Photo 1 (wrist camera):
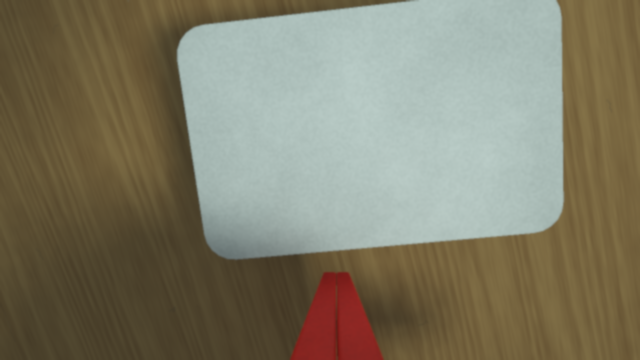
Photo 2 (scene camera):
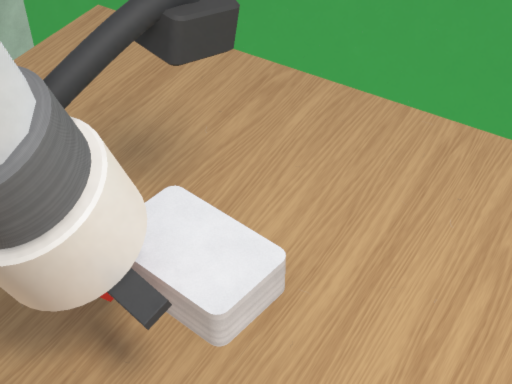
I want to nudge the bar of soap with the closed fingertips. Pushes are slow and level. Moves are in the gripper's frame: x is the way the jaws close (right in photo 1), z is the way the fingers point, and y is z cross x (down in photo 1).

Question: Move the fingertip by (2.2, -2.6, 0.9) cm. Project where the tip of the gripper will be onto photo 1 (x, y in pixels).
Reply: (421, 195)

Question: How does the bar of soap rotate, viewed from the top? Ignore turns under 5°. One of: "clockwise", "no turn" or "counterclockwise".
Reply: counterclockwise

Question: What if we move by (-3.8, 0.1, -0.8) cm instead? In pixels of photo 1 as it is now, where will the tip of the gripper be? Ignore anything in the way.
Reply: (189, 320)
